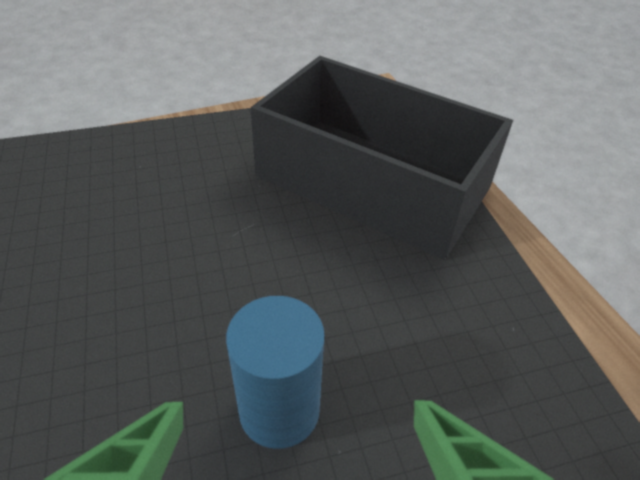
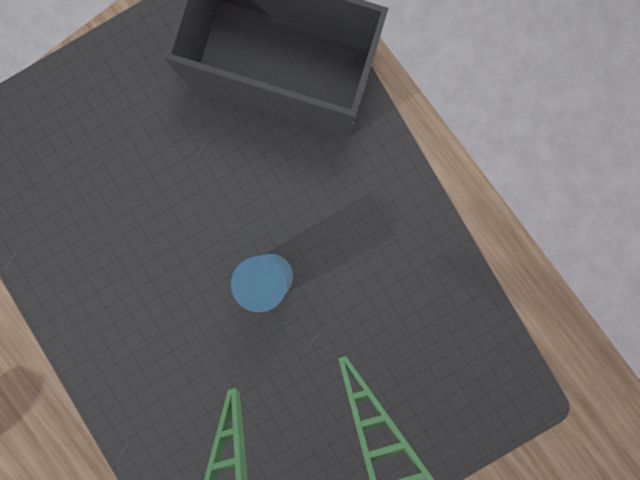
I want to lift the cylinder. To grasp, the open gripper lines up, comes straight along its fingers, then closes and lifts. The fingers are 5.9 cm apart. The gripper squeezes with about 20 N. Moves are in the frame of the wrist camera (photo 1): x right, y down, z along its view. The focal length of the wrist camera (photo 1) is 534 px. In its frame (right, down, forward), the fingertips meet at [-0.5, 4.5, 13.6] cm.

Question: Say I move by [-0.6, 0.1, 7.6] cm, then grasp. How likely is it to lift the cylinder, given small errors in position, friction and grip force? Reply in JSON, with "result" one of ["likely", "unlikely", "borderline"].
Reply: {"result": "likely"}

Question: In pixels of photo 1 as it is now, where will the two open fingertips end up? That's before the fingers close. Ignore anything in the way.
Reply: [216, 354] and [365, 354]
